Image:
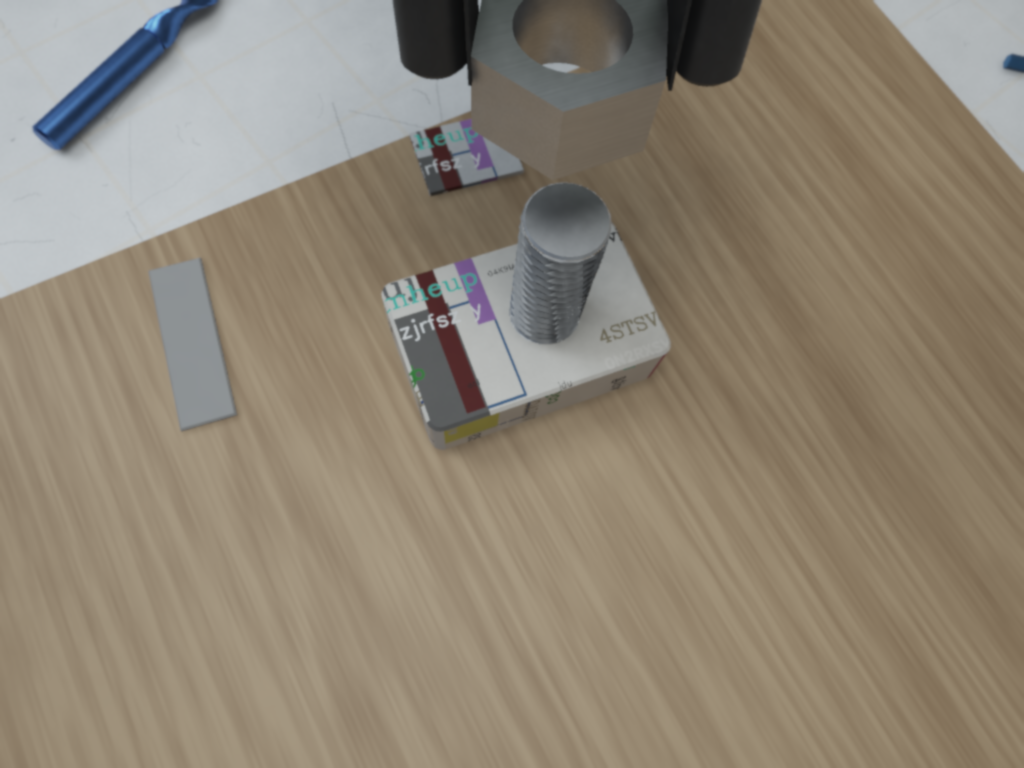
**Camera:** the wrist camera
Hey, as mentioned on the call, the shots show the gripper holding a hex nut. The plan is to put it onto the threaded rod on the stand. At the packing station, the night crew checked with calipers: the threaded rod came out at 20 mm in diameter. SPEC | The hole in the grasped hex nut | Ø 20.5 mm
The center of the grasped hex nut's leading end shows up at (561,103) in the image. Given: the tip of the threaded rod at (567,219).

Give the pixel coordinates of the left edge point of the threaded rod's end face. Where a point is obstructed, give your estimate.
(526,210)

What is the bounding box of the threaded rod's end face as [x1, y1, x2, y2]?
[525, 183, 609, 256]

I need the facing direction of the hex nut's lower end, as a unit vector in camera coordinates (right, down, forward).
[-0.05, 0.39, 0.92]

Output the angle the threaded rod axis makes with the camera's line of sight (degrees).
33.2 deg

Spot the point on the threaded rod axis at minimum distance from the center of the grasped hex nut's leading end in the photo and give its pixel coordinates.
(583,156)

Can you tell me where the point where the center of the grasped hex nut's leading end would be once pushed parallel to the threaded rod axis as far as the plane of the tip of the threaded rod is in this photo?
(549,171)

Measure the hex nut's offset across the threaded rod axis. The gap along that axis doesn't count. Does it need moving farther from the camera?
No.

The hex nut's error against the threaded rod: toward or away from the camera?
Away

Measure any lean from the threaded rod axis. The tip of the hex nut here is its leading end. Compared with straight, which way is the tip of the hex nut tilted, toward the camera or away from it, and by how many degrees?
Toward the camera, 3.2°

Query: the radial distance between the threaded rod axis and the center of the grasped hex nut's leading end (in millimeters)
12 mm
